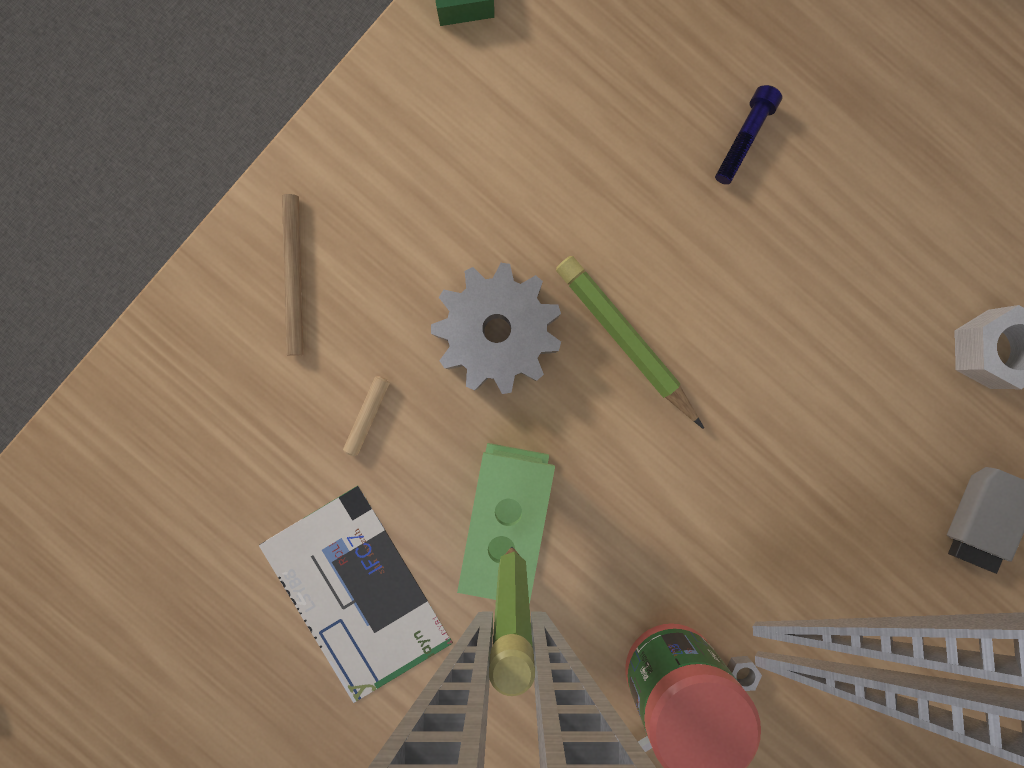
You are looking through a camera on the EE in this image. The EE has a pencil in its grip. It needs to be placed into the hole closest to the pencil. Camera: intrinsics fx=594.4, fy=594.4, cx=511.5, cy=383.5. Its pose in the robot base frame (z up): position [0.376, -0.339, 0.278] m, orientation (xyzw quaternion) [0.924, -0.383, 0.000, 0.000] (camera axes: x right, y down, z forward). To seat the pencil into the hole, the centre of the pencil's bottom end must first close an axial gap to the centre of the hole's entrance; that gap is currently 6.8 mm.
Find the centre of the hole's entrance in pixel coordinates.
(501, 549)

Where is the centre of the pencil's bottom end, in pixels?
(511, 548)

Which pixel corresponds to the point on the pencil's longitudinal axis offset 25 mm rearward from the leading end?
(511, 568)

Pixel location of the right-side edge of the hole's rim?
(515, 550)

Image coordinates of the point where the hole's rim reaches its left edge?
(487, 549)

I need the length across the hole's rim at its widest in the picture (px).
27

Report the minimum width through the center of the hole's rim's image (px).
27

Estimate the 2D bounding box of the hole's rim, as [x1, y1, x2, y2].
[487, 536, 515, 563]

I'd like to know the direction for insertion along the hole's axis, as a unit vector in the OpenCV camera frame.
[0.00, 0.00, 1.00]

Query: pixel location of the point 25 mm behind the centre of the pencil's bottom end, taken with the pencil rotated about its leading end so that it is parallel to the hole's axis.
(511, 568)

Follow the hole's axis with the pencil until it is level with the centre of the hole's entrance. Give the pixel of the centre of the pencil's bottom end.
(511, 543)

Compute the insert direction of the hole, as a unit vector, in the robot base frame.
[0.00, 0.00, -1.00]

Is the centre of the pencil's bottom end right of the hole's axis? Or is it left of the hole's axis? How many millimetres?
4 mm right

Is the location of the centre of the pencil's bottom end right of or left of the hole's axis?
Right

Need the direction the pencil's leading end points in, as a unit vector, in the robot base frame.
[0.00, 0.00, -1.00]

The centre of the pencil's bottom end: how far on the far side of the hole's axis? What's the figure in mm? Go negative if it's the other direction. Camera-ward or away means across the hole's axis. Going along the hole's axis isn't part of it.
-3

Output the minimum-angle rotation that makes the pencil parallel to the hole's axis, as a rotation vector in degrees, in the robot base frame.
[0, 0, 0]
